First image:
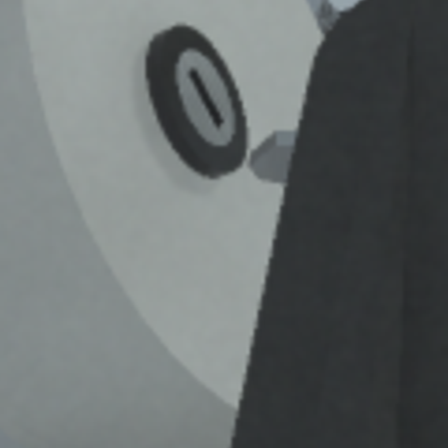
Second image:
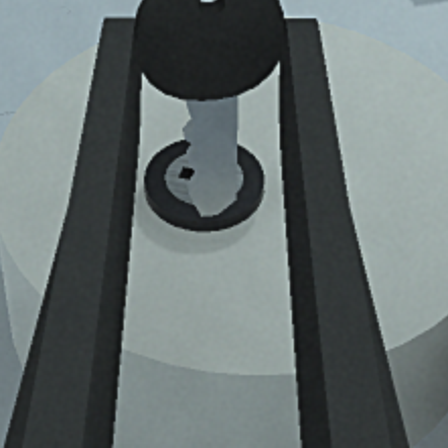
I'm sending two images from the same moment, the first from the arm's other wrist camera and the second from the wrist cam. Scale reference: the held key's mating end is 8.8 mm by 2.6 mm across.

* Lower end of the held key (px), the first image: (254, 166)
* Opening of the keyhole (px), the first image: (205, 98)
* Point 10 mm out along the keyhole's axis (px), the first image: (263, 75)
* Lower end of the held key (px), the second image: (208, 210)
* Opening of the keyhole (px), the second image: (204, 177)
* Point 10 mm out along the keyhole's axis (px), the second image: (204, 137)
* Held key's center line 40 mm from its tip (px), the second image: (210, 16)
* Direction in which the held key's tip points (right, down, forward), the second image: [-0.01, 0.85, 0.53]
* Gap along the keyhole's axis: 10.9 mm
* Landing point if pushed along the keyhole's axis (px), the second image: (208, 255)
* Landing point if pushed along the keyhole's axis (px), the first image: (186, 191)

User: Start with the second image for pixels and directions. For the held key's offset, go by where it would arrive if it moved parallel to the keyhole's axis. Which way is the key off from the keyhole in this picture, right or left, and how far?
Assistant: Right, 0.8 mm

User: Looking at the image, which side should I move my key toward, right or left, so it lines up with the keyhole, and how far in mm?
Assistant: Left, 0.8 mm

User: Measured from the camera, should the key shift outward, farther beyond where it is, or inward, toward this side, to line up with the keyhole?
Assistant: Outward

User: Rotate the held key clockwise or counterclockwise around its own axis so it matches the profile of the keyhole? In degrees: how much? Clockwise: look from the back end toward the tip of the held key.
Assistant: Clockwise, 25°

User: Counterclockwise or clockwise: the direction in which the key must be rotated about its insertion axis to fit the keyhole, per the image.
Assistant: clockwise
